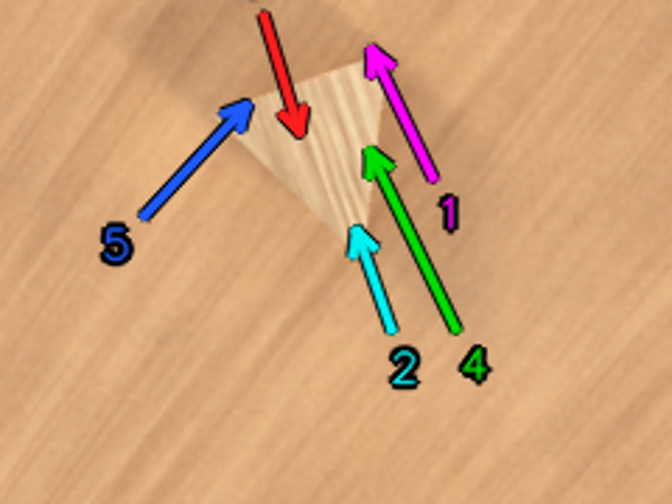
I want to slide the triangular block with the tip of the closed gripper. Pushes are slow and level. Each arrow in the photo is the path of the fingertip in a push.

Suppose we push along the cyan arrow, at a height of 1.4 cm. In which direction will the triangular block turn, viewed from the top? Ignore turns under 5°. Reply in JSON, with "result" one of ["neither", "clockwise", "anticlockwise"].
{"result": "neither"}
